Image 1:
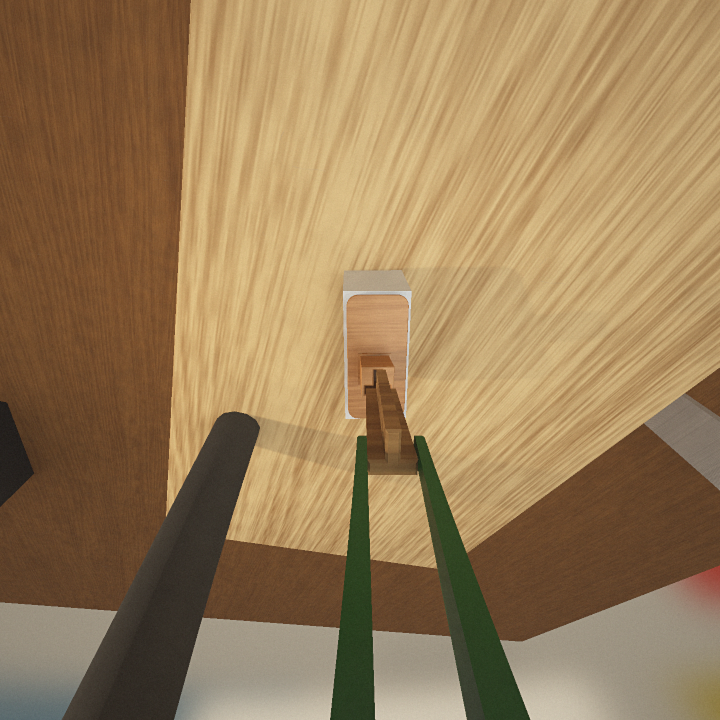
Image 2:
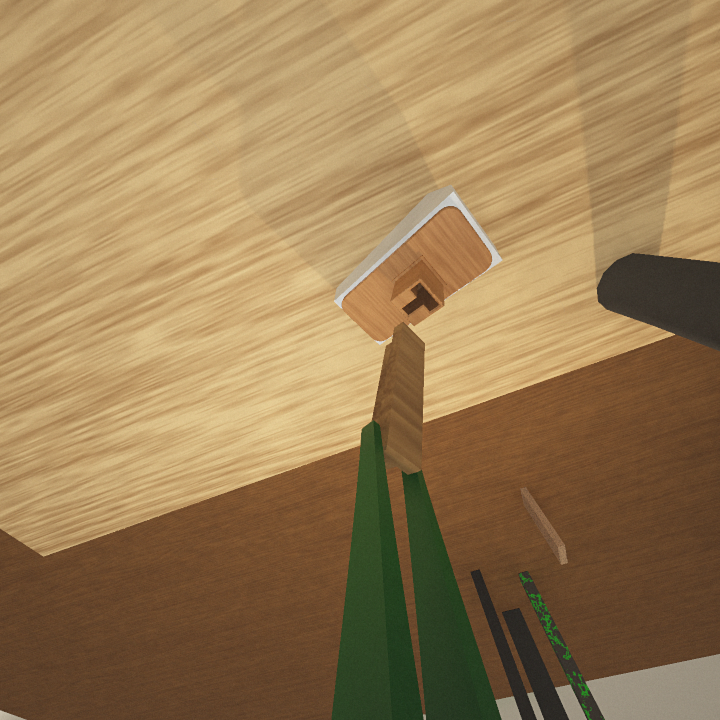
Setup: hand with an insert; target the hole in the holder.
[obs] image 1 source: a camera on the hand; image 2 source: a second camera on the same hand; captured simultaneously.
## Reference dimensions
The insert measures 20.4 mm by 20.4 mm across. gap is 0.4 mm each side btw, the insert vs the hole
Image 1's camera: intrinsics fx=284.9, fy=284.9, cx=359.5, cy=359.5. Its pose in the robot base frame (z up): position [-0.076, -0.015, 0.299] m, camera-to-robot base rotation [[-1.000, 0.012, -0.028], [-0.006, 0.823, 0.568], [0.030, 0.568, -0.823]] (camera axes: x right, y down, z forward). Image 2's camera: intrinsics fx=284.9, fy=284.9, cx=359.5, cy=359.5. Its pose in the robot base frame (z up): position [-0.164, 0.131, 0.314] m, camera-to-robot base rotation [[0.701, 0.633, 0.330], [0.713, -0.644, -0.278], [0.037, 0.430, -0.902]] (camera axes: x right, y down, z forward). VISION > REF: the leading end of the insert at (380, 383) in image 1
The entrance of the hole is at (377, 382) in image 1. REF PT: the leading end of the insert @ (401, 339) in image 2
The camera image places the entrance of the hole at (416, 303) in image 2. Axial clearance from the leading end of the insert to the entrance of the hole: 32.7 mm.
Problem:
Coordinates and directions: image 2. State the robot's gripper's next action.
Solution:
Swing the insert's rear end 2.9 degrees to the near side, pivoting on its tip. Shift the insert 7.1 mm right and 8.8 mm to the near side. Then slide it straight in.
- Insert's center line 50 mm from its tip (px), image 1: (386, 415)
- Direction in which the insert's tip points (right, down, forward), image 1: [0.01, -0.24, 0.97]
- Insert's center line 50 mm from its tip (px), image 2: (393, 401)
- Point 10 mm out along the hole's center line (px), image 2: (416, 310)
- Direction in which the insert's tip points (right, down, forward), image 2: [0.18, -0.65, 0.73]
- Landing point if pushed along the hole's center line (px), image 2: (405, 314)
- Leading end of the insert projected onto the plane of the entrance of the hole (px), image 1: (376, 369)
